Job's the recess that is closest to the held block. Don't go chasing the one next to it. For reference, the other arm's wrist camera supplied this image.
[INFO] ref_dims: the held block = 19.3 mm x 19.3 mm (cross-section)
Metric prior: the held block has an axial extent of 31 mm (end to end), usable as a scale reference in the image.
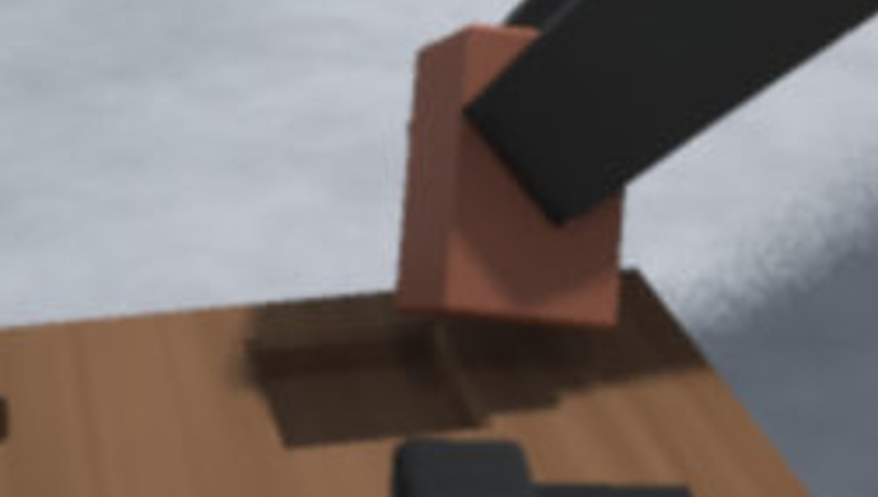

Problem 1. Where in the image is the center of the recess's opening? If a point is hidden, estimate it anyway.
(362, 381)
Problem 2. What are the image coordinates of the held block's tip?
(499, 319)
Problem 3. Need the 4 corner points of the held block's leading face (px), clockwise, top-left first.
(399, 312), (447, 312), (607, 328), (547, 326)
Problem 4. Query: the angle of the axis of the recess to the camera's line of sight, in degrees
58
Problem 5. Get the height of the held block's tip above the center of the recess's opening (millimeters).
6.3
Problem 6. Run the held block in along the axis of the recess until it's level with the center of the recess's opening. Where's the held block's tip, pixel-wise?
(497, 368)
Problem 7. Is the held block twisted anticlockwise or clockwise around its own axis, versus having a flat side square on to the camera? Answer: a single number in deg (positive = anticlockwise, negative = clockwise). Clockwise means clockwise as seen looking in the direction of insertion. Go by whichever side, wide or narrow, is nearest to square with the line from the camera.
19
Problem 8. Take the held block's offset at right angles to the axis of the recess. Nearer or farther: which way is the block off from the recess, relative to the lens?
Farther
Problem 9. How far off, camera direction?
4.1 mm too far from the camera.
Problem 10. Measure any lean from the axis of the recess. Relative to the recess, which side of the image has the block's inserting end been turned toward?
Left
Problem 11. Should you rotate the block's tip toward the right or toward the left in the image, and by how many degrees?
Toward the right, 3°
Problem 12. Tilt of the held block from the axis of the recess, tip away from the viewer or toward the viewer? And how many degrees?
31° toward
